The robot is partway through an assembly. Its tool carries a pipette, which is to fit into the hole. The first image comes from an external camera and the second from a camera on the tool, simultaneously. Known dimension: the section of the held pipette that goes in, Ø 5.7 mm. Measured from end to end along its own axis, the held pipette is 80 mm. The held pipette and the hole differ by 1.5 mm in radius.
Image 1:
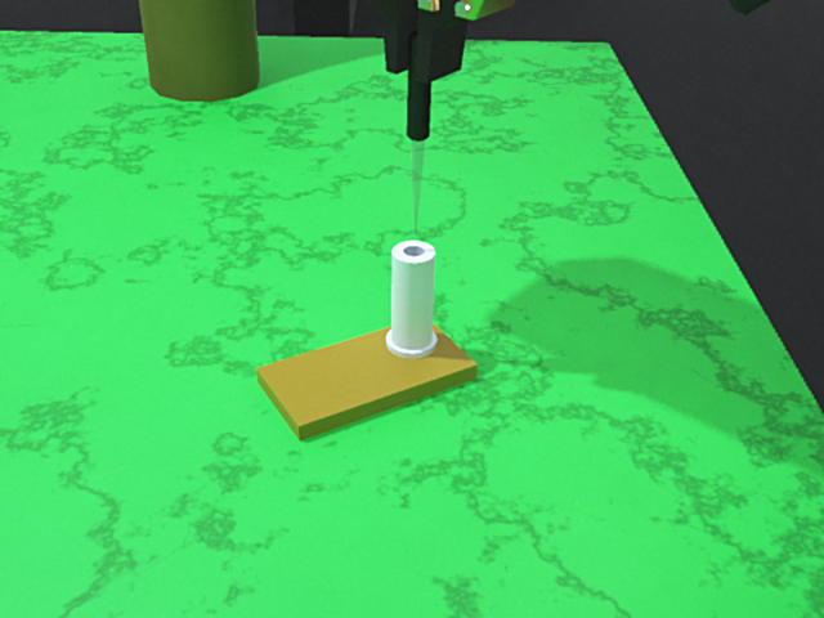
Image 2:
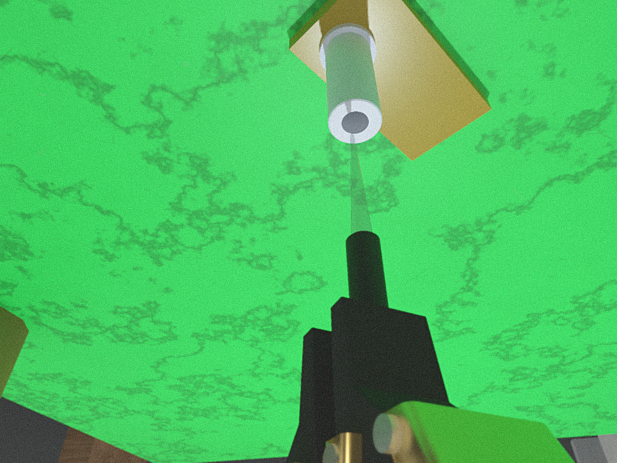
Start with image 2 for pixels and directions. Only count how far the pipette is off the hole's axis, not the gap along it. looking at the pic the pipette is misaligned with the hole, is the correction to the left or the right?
to the right

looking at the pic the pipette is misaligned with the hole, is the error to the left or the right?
to the left

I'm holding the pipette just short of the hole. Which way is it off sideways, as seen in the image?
Left.
